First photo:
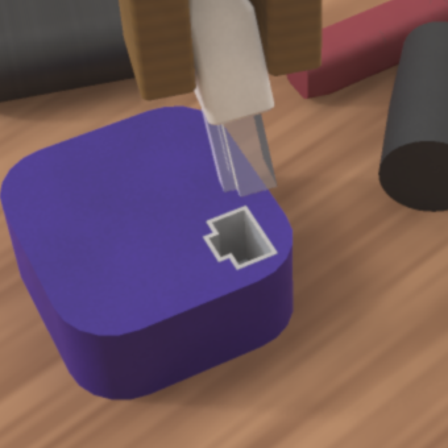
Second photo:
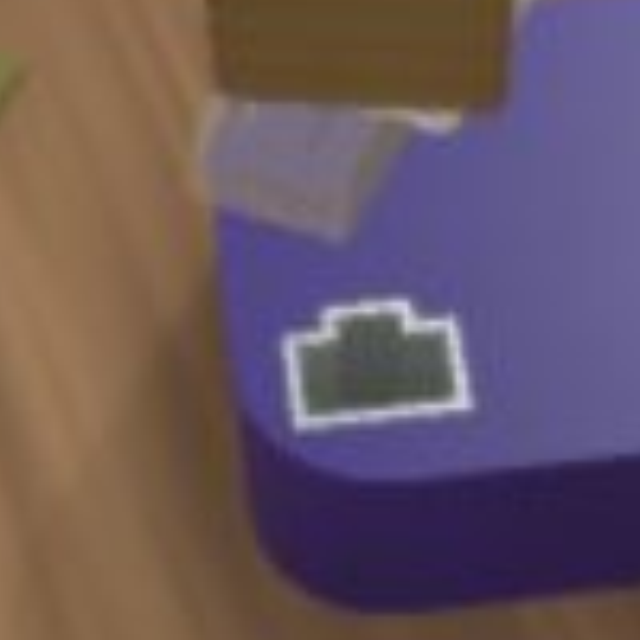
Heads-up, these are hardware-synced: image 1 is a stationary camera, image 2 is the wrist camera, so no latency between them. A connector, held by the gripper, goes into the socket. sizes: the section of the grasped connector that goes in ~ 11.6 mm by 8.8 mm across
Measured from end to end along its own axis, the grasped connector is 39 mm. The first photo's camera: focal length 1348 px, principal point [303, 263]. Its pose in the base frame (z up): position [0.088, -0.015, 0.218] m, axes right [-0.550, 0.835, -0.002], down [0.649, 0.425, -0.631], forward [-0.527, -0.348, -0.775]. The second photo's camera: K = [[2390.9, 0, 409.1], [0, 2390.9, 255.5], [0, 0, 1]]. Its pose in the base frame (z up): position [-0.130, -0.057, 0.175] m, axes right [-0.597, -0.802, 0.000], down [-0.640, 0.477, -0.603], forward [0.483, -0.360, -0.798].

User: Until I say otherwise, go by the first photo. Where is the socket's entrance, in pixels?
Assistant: [241, 237]
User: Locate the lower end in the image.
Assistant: [252, 178]
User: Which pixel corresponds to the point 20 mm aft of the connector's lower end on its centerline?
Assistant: [228, 74]
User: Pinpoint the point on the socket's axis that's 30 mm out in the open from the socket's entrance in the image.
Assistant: [235, 126]
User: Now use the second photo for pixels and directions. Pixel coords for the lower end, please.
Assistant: [268, 187]
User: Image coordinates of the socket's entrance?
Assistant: [376, 372]
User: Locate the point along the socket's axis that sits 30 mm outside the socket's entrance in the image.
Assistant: [371, 123]
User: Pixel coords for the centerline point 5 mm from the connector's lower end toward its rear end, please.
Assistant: [292, 141]
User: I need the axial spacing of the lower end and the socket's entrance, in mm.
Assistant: 23.7
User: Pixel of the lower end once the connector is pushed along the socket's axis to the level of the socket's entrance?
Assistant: [282, 377]
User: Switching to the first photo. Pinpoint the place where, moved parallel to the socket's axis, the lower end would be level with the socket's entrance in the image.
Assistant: [256, 264]
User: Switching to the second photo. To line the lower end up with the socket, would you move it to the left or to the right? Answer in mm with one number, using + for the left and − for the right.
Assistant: -7.3
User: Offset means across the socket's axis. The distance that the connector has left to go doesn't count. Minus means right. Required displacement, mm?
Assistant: -7.3 mm
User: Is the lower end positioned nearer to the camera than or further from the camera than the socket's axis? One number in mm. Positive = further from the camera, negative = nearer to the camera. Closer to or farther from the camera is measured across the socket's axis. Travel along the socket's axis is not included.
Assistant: -0.1
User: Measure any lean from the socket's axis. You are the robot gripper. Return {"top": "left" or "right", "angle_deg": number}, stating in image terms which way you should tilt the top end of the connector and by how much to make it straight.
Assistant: {"top": "left", "angle_deg": 22}
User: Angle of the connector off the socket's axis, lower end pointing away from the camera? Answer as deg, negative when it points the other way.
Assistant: -2
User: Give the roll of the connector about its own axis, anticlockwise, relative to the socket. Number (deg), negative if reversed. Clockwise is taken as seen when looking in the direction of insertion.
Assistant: -12
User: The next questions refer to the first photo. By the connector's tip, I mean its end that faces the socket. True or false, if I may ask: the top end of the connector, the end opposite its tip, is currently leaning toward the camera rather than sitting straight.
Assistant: False
